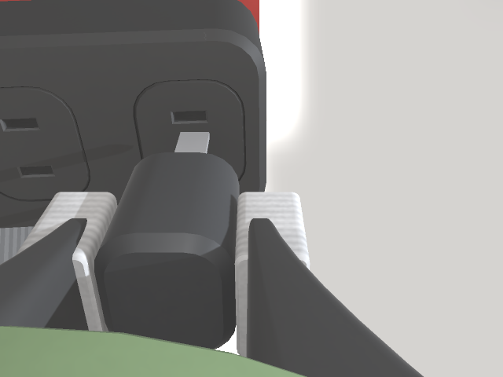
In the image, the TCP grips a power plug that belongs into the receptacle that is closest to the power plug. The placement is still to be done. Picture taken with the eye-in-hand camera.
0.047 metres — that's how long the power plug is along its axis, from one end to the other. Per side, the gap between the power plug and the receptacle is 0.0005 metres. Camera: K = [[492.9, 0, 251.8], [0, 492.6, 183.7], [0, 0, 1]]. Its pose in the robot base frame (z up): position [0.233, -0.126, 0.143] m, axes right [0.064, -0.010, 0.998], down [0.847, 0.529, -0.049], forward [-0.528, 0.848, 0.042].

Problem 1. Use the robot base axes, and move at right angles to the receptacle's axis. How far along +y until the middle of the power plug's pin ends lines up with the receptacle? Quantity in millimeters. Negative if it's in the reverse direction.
-2.7

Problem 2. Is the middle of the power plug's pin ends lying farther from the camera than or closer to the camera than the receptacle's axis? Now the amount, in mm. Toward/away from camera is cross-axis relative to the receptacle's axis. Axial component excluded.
2.7 mm farther

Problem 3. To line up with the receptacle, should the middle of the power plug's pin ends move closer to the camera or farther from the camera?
Closer

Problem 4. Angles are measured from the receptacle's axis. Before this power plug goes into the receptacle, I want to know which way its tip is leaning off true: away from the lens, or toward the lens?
Away from the lens

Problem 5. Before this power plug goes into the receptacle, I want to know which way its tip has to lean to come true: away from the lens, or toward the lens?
Toward the lens

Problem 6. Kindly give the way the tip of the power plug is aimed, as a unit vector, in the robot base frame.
[-0.88, 0.46, 0.06]

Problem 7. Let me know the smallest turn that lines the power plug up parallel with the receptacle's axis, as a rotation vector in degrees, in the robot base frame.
[-1, -3, 7]

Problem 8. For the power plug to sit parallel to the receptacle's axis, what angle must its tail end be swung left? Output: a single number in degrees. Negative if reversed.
-4

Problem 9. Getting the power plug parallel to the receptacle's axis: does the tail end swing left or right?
Right

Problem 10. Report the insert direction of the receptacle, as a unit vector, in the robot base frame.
[-0.94, 0.35, 0.00]
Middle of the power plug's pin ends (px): [196, 159]
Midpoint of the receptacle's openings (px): [192, 141]
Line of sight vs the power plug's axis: 28°
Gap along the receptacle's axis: 3.4 mm
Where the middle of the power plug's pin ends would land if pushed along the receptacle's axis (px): [197, 151]
